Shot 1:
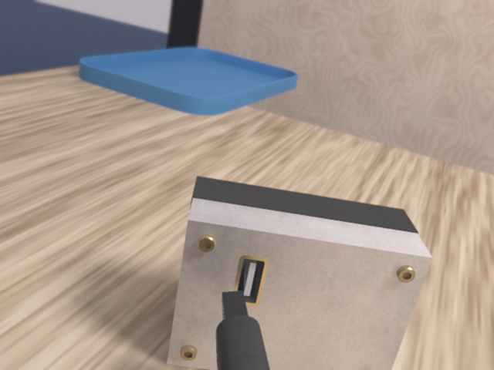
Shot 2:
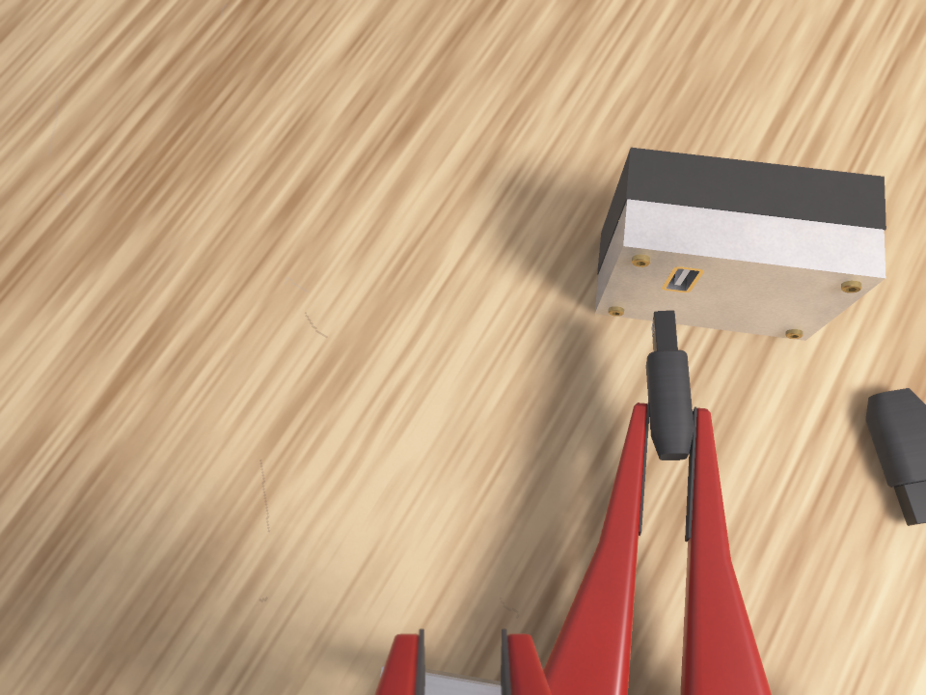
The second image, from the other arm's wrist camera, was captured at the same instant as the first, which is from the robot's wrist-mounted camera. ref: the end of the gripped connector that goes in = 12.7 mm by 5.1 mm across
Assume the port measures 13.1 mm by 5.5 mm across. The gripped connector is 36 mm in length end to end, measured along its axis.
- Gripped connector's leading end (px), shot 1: (232, 312)
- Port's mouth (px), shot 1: (250, 281)
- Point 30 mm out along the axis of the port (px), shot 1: (250, 364)
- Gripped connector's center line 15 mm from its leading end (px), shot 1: (240, 356)
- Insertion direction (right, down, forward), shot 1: [0.00, -0.39, 0.92]
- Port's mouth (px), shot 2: (682, 280)
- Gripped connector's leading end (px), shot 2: (662, 318)
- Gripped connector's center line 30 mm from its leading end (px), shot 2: (671, 432)
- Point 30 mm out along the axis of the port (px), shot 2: (676, 390)
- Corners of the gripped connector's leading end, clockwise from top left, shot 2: (653, 310), (674, 309), (671, 326), (651, 327)
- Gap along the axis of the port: 10.5 mm
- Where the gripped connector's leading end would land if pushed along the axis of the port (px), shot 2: (665, 282)
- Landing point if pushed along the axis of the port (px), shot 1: (233, 287)
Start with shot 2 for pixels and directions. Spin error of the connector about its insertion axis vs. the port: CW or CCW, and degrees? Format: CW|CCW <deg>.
CCW 10
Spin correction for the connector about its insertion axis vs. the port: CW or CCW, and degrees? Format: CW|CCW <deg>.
CW 10
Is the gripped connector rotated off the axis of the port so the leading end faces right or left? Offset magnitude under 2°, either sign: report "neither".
Left
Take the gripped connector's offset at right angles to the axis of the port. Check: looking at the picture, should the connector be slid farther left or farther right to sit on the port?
Farther right
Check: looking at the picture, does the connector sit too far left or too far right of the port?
Too far left
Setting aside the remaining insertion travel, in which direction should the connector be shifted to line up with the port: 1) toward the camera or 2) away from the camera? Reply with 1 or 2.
1
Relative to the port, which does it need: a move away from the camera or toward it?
toward
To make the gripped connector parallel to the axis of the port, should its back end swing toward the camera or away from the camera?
Toward
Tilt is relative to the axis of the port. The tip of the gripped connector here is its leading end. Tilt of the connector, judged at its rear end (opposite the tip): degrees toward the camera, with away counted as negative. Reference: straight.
-2°
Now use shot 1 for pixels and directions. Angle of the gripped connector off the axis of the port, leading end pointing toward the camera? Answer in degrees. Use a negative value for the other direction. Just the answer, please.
2
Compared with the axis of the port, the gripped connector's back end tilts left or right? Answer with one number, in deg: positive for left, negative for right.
-8
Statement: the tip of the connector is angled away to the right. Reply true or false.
false
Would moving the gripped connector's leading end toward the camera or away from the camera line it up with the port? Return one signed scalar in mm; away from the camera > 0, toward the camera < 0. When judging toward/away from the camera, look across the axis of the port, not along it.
-1.9
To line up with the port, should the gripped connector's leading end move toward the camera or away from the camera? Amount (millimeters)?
Toward, 1.9 mm
